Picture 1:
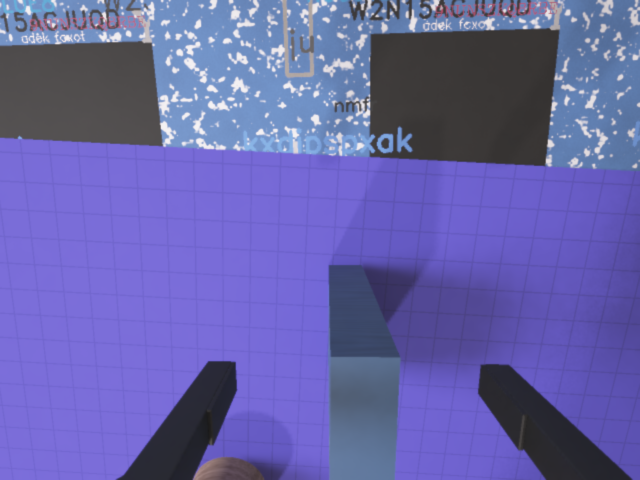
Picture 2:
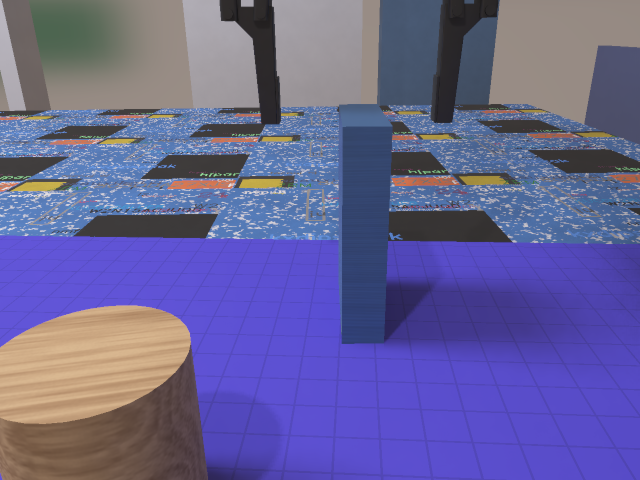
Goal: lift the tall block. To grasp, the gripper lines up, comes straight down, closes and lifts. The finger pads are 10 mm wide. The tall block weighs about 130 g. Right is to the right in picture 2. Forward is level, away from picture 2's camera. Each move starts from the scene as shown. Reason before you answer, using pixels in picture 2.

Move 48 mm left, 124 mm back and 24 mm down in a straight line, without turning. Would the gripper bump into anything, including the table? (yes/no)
Path of the gripper's tip: (356, 121) to (222, 271)
Height above the table: 96 mm to 72 mm
Nothing is in the way.
Answer: no

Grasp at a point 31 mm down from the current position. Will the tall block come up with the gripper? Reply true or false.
Open fingertips: (282, 181) and (428, 180)
Their height above the table: 65 mm
Way in: clear.
The fingers overlap it by 38 mm from their tips.
Width at the pads: 20 mm
Once gripped, the pads press on it head-on.
Weight: about 130 g
Center of mass: (360, 218), 22 mm horizontally from the middle of where it's gripped
The pads can hold that.
Answer: true
